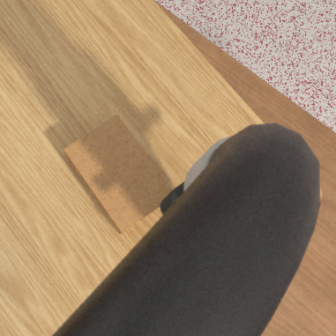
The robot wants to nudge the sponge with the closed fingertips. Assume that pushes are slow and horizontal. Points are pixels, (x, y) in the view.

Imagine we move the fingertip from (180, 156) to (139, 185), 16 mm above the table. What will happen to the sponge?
It slides, and turns clockwise by about 25° (seen from above).
